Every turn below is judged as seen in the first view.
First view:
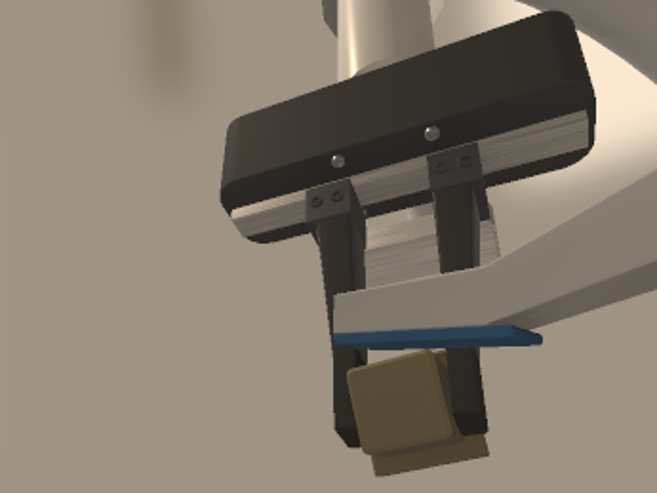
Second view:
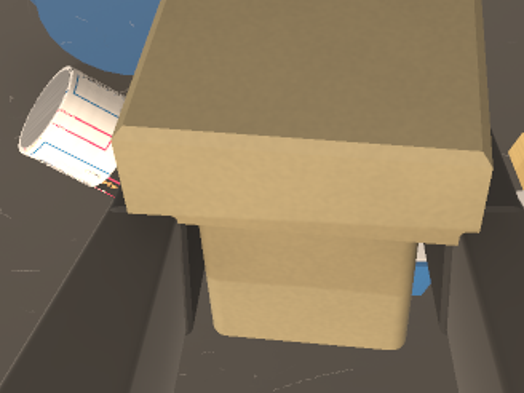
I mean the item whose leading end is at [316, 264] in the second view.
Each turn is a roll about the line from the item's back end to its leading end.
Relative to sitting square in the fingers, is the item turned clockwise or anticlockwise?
anticlockwise
